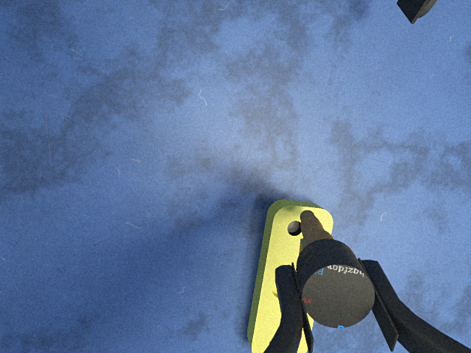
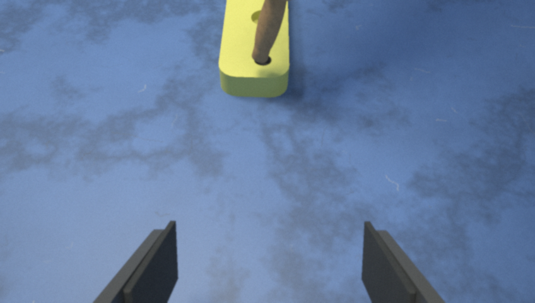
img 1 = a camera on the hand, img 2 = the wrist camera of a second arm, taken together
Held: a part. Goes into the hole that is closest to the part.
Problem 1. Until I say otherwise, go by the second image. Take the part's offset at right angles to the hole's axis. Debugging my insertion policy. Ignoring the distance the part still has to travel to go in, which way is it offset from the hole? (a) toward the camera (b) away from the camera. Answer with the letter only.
a
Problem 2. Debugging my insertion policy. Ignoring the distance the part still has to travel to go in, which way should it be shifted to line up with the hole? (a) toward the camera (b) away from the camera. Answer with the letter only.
b
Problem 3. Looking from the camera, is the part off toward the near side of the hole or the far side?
Near side
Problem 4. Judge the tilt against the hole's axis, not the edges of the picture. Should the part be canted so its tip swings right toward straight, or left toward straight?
Right
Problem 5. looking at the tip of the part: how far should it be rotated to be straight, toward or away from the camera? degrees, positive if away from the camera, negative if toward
+4°
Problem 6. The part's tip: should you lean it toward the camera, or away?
away
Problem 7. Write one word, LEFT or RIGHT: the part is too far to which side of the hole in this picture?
LEFT
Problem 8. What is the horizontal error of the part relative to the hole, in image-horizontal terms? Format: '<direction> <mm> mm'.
left 1.7 mm
